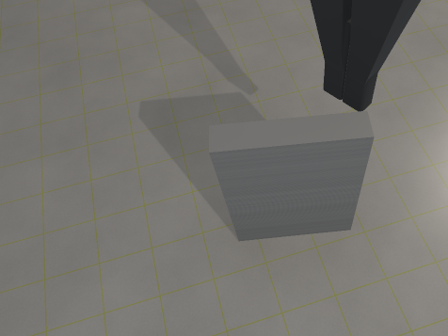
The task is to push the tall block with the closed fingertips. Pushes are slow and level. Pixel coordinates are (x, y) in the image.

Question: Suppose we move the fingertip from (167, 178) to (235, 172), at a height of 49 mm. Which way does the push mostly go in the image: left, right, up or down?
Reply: right

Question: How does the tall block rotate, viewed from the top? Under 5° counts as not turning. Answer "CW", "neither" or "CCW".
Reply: neither
